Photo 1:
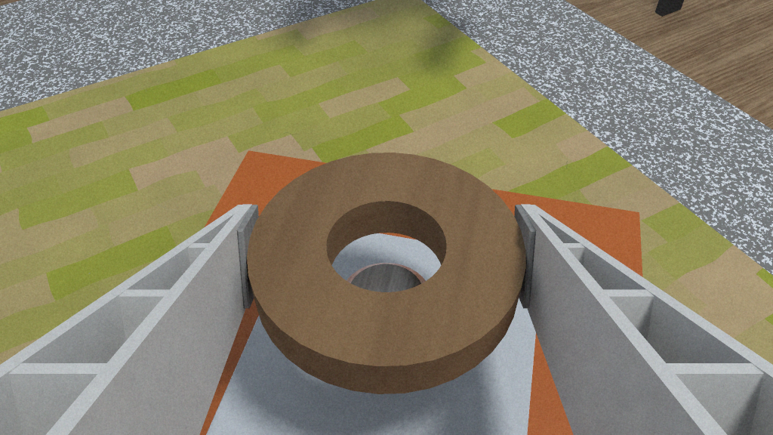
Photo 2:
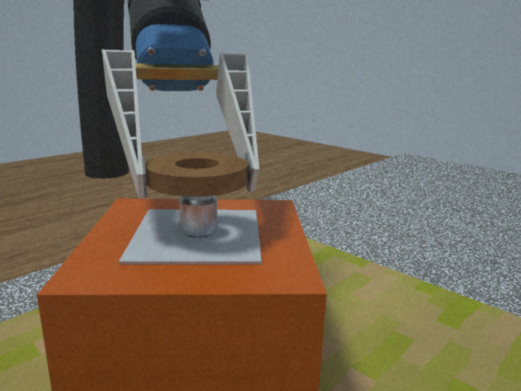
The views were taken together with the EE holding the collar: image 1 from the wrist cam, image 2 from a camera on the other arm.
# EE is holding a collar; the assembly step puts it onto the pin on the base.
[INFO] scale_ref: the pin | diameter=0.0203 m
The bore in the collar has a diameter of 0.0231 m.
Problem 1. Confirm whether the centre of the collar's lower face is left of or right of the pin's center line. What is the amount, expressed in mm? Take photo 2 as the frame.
Left, 0.3 mm
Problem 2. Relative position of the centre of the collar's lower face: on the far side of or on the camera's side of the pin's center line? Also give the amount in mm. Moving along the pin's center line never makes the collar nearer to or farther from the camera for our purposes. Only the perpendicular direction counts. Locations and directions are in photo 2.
Far side, 1.2 mm
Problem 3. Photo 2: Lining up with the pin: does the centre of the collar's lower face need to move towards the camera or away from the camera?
Towards
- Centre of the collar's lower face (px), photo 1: (386, 275)
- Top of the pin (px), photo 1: (385, 293)
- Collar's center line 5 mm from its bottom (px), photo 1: (386, 259)
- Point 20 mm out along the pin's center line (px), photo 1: (385, 231)
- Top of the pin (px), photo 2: (198, 195)
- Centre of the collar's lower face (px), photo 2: (197, 181)
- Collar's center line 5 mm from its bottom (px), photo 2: (197, 171)
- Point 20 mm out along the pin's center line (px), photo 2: (197, 159)
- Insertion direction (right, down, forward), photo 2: [-0.03, 0.95, 0.31]
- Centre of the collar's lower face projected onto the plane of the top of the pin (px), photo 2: (197, 195)
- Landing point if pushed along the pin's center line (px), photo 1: (386, 298)
